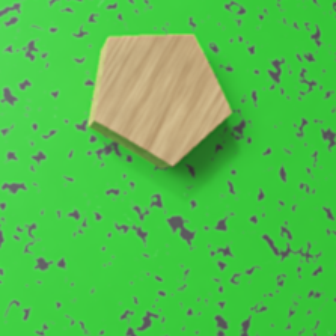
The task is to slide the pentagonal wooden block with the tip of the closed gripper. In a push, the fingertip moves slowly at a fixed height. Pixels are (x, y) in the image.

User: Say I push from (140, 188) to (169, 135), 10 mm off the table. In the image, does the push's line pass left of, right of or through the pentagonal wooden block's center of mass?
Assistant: Right of it

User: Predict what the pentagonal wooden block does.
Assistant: It slides, and turns counterclockwise by about 25° (seen from above).
